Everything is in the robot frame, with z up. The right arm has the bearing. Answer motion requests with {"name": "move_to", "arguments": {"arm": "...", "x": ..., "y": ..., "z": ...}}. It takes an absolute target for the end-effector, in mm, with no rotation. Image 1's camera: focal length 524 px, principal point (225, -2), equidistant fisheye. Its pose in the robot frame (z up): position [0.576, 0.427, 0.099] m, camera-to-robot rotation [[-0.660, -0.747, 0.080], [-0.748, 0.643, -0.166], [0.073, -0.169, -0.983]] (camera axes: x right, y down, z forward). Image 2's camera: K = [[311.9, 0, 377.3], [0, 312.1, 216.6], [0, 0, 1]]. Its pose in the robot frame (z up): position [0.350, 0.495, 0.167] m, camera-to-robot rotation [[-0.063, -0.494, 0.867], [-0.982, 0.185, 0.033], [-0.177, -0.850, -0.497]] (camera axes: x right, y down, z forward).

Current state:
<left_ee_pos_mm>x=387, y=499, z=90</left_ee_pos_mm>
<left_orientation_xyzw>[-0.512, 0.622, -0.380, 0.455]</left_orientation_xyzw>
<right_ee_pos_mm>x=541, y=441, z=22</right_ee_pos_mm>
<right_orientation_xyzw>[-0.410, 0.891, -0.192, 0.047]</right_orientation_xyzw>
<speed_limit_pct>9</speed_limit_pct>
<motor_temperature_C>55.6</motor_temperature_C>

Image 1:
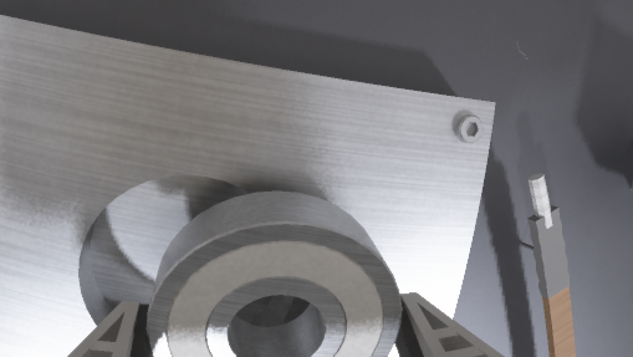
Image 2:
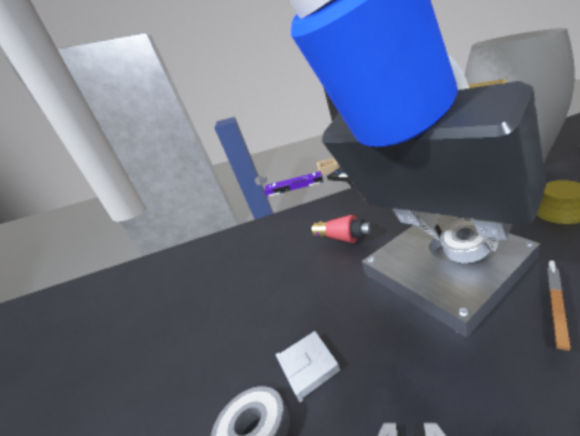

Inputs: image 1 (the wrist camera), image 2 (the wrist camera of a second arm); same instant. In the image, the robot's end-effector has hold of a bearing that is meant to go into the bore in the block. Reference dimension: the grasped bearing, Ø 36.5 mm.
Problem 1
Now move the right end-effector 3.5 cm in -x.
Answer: {"name": "move_to", "arguments": {"arm": "right", "x": 506, "y": 441, "z": 22}}
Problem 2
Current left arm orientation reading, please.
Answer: [-0.512, 0.622, -0.380, 0.455]
